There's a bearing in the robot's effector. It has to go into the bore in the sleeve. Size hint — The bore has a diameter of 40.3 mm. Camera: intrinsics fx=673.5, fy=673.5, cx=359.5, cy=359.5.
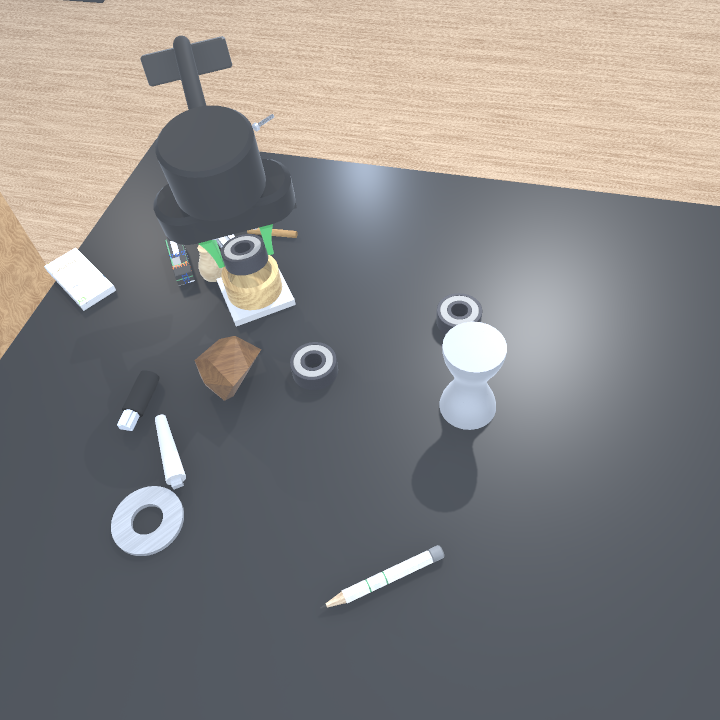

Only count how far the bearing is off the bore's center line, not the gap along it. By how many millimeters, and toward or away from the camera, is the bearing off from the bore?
5 mm away from the camera.
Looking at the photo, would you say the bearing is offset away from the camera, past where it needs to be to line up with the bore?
Yes
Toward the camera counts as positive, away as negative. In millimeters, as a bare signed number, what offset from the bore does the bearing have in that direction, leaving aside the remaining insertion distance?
-5
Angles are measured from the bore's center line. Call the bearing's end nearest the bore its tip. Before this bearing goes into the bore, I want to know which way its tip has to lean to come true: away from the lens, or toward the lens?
Away from the lens
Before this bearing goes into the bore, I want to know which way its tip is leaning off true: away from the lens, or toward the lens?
Toward the lens
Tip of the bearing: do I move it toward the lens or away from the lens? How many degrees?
Away from the lens, 7°
